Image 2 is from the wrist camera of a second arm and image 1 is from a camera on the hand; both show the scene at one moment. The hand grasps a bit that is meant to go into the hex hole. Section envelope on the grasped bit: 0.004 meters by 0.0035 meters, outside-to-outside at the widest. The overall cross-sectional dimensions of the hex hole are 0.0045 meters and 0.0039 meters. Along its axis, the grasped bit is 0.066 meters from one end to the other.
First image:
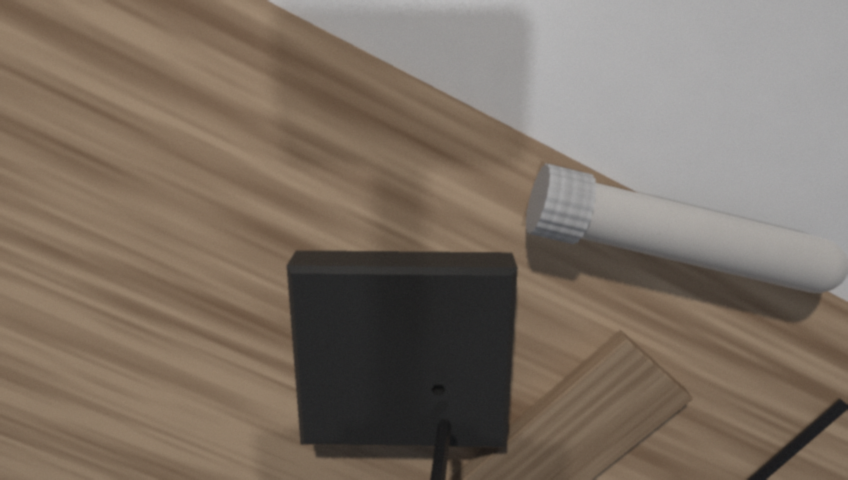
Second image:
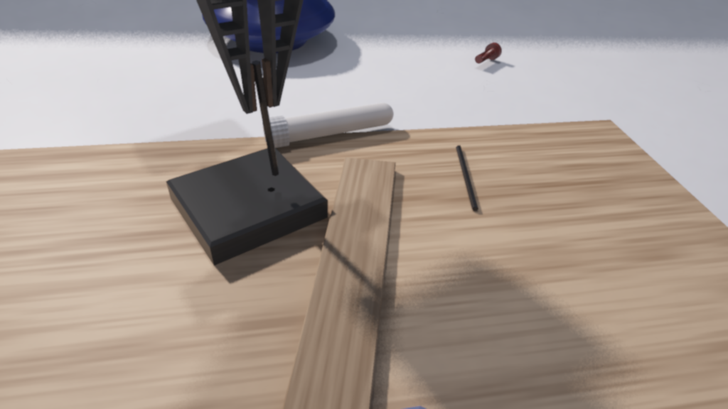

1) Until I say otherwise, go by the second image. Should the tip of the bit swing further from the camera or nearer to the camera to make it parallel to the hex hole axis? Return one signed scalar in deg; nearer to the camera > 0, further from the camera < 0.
6
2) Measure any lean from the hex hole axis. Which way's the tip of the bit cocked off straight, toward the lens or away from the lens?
Away
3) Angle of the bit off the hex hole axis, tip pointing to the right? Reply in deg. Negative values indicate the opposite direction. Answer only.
4
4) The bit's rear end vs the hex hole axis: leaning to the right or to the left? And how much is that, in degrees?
left, 4°
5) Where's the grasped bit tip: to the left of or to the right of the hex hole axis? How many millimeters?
right, 3.1 mm
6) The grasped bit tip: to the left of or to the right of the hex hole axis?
right
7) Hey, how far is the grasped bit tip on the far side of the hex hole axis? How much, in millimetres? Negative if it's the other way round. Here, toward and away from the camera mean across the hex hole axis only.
-2.4
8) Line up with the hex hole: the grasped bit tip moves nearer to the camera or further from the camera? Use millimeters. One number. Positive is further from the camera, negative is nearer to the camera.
2.4
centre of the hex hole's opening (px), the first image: x=438, y=389
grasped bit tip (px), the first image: x=444, y=423
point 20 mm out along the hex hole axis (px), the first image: x=438, y=431
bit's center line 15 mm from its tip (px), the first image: x=440, y=461
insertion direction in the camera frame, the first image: [0.02, -0.33, 0.94]
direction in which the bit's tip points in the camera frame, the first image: [0.12, -0.40, 0.91]
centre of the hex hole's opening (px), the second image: x=271, y=189
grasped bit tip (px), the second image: x=275, y=173
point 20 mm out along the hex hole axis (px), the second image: x=268, y=159
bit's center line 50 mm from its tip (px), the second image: x=261, y=93
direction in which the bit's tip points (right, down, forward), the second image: [-0.01, 0.68, 0.73]
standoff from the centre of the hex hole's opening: 12.0 mm
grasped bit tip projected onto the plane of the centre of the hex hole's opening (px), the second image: x=277, y=191
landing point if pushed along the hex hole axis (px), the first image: x=444, y=399
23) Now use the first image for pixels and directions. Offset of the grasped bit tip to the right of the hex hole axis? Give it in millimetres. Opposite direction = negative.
1.7
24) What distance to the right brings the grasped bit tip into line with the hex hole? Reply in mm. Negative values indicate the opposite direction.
-1.7
